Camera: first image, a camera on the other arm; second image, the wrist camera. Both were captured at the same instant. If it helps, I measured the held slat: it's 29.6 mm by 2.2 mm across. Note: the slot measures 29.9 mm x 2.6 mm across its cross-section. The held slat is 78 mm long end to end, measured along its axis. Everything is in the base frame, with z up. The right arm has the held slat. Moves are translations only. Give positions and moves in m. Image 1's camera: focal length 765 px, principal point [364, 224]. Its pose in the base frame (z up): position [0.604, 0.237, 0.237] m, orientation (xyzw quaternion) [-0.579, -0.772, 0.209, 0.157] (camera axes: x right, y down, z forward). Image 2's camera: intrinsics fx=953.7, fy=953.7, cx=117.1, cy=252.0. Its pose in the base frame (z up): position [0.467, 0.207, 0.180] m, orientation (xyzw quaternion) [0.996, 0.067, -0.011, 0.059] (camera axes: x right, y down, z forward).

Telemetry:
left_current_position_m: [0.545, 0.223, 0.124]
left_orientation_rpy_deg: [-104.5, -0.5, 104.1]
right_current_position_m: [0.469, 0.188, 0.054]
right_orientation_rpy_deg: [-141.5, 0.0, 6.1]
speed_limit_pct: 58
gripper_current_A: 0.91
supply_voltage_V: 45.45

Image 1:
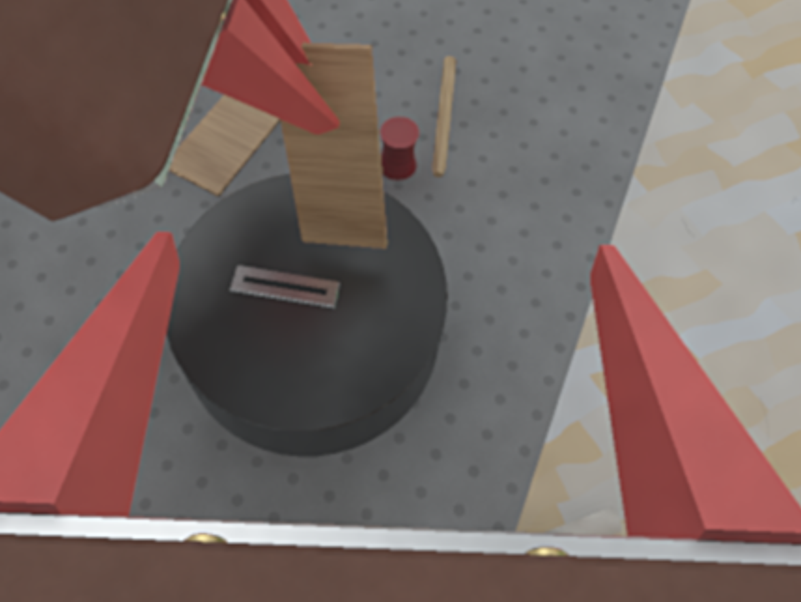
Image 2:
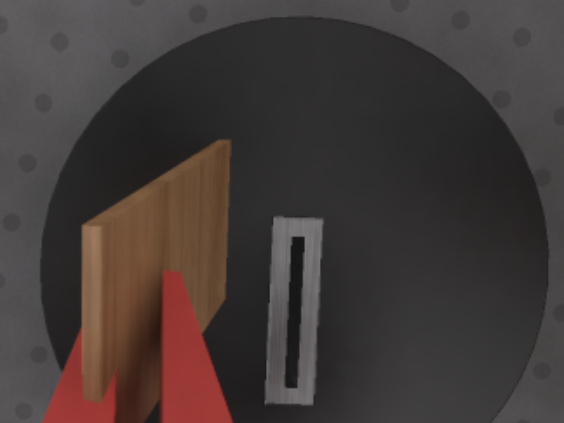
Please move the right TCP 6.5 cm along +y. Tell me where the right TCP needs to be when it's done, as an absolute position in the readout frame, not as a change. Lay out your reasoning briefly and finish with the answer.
Now at [0.469, 0.188, 0.054]
Move by [0.000, 0.065, 0.000]
x: 0.469 + 0.000 = 0.469
y: 0.188 + 0.065 = 0.253
z: 0.054 + 0.000 = 0.054
=> [0.469, 0.253, 0.054]

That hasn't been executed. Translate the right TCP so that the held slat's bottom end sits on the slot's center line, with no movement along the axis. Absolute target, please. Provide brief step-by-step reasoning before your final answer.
Now at [0.469, 0.188, 0.054]
Move by [0.017, -0.017, 0.000]
x: 0.469 + 0.017 = 0.486
y: 0.188 - 0.017 = 0.171
z: 0.054 + 0.000 = 0.054
=> [0.486, 0.171, 0.054]
